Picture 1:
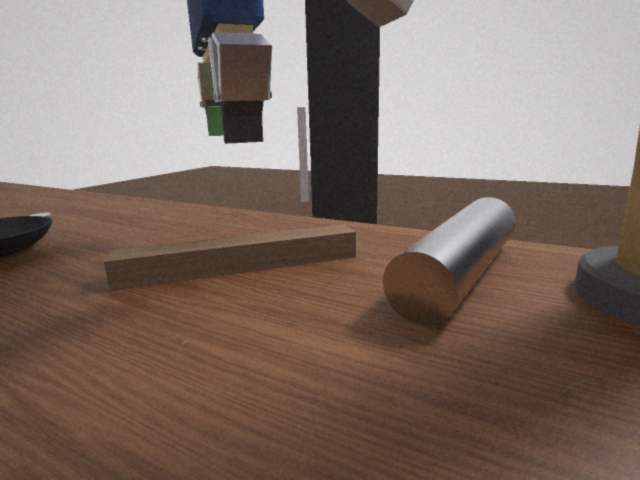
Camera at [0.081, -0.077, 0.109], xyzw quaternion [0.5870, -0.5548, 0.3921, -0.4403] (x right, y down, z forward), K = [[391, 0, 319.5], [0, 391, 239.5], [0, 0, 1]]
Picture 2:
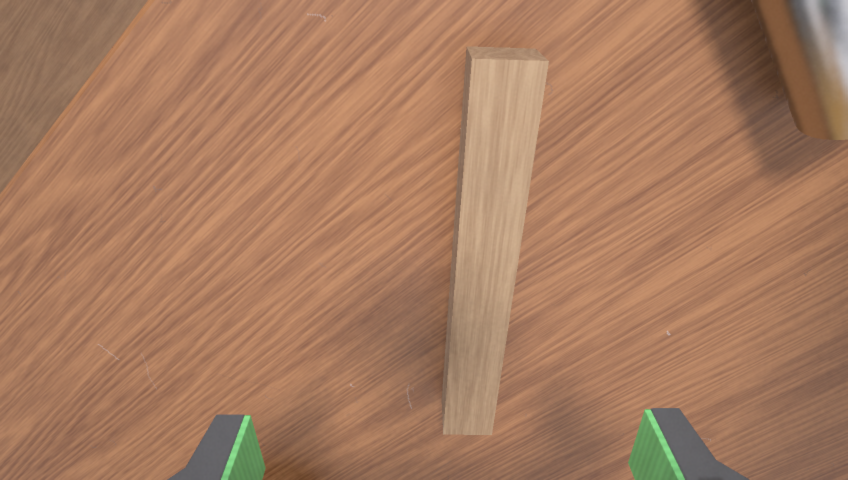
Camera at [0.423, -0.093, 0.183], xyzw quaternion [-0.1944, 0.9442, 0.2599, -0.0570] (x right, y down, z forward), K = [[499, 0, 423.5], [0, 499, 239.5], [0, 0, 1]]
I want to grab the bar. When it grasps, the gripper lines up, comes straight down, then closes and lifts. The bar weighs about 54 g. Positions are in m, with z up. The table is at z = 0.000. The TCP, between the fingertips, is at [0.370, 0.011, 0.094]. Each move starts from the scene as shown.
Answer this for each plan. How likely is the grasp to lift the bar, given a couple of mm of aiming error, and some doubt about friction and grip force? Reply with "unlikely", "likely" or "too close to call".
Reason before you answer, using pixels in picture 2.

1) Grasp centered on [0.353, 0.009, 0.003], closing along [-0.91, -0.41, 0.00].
Open fingertips: [356, 268] and [592, 264]
Their height above the table: 0.003 m
Way in: clear.
The fingers overlap it by 0.018 m from their tips.
Width at the pads: 0.024 m
Once gripped, the pads press on it head-on.
Weight: about 54 g
Center of mass: [481, 274], 0.001 m horizontally from the middle of where it's gripped
The pads can hold that.
Answer: likely

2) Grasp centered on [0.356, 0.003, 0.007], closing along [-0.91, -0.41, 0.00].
Open fingertips: [354, 261] and [598, 257]
Their height above the table: 0.007 m
Way in: clear.
The fingers overlap it by 0.014 m from their tips.
Width at the pads: 0.024 m
Once gripped, the pads press on it head-on.
Weight: about 54 g
Center of mass: [481, 274], 0.005 m horizontally from the middle of where it's gripped
The pads can hold that.
Answer: likely

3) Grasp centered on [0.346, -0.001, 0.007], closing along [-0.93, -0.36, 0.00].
Open fingertips: [378, 255] and [621, 262]
Their height above the table: 0.007 m
Way in: clear.
The fingers overlap it by 0.014 m from their tips.
Width at the pads: 0.024 m
Once gripped, the pads press on it head-on.
Weight: about 54 g
Center of mass: [481, 274], 0.006 m horizontally from the middle of where it's gripped
The pads can hold that.
Answer: likely
